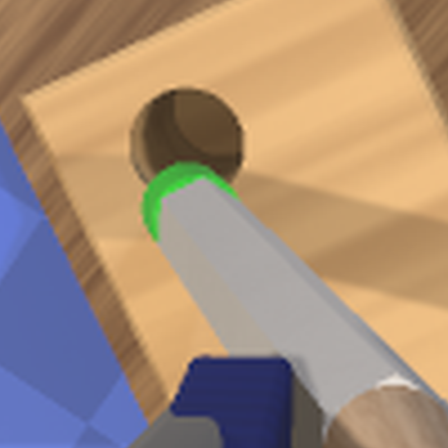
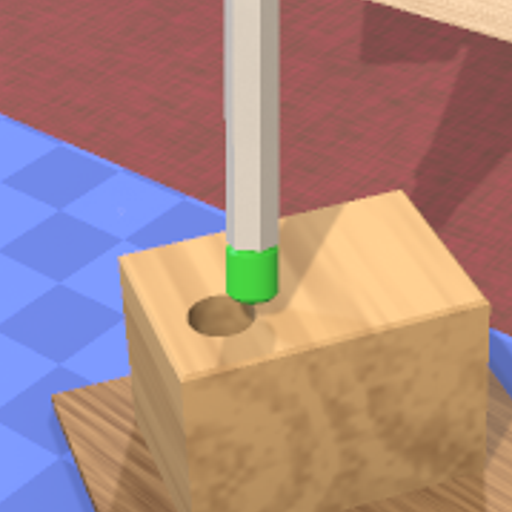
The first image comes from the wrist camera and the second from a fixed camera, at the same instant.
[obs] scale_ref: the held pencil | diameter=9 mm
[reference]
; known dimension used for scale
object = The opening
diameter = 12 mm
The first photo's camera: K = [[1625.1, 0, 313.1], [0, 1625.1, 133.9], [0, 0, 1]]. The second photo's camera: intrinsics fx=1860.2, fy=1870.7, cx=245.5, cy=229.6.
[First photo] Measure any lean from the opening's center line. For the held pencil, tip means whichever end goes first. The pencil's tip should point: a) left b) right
b

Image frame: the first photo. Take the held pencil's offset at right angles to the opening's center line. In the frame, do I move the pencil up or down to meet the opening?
up

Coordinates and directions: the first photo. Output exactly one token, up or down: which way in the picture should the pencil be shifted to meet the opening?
up

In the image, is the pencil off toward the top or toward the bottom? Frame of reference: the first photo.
Bottom
